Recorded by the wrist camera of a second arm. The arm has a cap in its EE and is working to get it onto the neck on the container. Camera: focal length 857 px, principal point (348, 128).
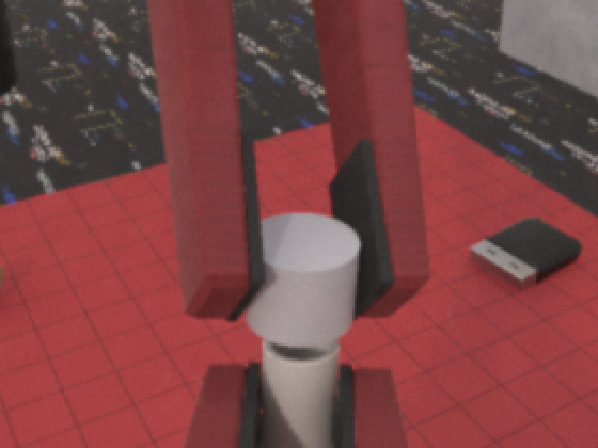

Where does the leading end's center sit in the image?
(299, 314)

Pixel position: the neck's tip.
(301, 342)

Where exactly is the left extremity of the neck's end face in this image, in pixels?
(263, 341)

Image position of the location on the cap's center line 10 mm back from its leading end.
(302, 265)

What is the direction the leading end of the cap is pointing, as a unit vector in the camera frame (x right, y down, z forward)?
[-0.07, 0.92, 0.40]

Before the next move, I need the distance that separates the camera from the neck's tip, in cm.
15.3 cm

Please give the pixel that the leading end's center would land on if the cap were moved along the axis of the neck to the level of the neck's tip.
(298, 338)

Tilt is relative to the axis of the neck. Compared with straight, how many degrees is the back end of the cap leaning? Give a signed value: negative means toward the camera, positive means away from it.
-7°

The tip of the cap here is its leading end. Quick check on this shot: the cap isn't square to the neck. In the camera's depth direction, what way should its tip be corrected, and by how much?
Toward the camera, 7°
